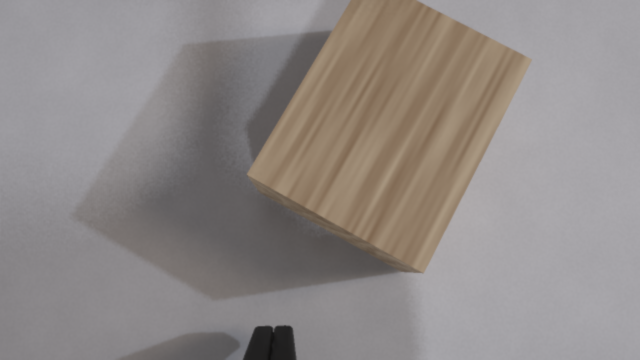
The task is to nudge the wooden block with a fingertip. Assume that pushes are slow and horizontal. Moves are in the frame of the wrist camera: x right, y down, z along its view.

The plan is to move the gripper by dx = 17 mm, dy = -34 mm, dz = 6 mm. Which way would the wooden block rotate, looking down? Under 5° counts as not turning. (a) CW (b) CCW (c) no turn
c
